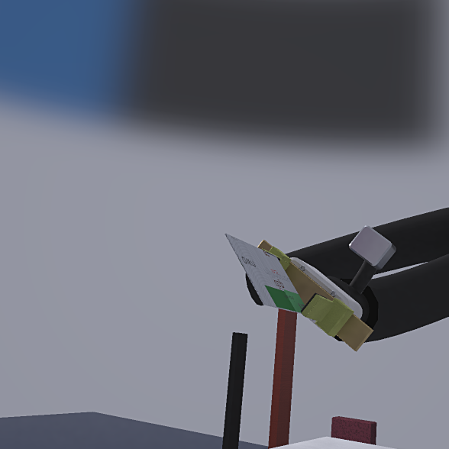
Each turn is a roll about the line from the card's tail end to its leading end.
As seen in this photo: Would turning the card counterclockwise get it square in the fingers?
yes

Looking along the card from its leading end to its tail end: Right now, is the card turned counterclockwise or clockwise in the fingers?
clockwise

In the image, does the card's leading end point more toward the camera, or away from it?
toward

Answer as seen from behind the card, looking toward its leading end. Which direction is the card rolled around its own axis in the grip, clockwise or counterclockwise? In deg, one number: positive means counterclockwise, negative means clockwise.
19
